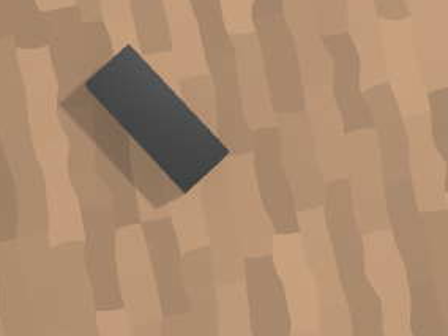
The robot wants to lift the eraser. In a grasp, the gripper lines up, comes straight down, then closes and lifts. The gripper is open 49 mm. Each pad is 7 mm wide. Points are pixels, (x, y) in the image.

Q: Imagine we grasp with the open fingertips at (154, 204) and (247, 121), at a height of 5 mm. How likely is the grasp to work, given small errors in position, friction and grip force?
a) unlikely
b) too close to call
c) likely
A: c
